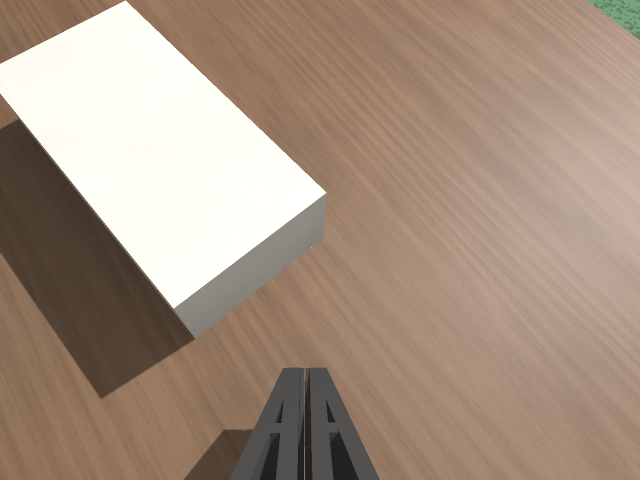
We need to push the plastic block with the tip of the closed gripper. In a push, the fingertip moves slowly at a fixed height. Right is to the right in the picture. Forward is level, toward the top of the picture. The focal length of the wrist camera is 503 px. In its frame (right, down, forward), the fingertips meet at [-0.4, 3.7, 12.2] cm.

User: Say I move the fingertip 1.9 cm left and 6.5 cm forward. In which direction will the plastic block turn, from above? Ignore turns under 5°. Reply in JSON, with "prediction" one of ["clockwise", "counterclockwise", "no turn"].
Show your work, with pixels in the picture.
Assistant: The push goes from [304, 393] to [244, 170].
In the picture, it goes mostly up.
The center of mass is at [157, 157].
The push's line passes right of the center of mass.
Pushing up, right of the center of mass, turns it counterclockwise.
Answer: {"prediction": "counterclockwise"}

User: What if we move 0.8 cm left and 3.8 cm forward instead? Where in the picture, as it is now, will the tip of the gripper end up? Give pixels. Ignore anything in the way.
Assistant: [277, 252]
